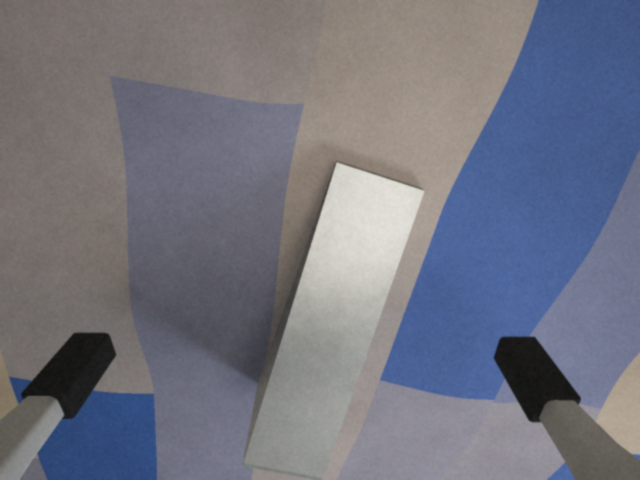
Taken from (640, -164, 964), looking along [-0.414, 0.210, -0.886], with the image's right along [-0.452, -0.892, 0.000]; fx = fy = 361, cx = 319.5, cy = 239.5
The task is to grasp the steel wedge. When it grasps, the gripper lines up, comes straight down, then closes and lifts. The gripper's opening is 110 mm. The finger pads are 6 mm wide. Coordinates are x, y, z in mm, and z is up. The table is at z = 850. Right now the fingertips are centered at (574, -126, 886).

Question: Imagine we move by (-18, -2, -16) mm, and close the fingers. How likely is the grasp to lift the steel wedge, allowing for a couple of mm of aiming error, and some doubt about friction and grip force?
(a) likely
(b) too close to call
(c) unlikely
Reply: b
